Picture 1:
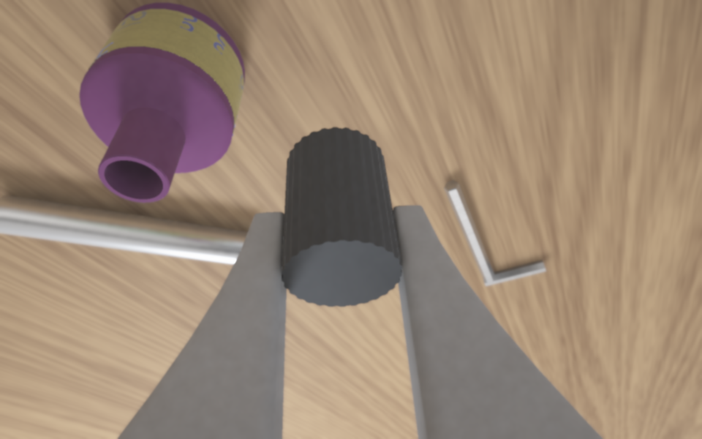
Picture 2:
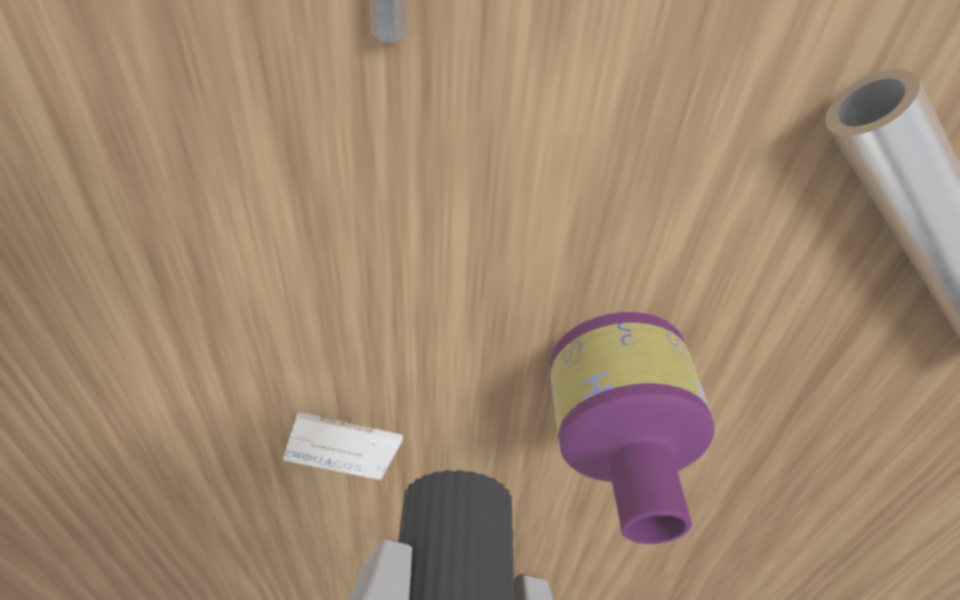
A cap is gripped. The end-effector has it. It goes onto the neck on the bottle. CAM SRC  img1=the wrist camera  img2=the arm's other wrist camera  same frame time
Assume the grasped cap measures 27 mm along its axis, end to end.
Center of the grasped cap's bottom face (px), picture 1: (335, 166)
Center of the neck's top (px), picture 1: (134, 180)
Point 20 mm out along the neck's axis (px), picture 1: (103, 255)
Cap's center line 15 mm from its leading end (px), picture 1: (339, 221)
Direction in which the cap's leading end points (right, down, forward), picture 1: [-0.06, -0.76, 0.64]
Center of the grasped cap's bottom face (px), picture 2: (457, 499)
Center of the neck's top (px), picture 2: (656, 529)
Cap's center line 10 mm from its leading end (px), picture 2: (455, 552)
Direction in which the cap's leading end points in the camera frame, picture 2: [0.02, -0.67, 0.75]
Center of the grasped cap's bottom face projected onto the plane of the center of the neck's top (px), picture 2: (458, 488)
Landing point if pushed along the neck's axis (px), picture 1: (335, 158)
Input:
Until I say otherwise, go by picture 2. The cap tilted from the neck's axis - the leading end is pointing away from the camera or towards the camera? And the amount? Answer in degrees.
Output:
1° away
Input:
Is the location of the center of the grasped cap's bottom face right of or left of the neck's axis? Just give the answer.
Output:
Left
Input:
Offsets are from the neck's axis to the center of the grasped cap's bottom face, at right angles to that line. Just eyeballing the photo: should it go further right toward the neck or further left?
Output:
It should go further right.
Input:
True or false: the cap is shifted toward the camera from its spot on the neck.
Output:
True
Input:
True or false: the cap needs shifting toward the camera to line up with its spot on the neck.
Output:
False
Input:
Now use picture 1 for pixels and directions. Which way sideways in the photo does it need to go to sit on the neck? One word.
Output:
left
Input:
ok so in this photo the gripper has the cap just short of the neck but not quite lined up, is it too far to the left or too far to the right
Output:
too far to the right
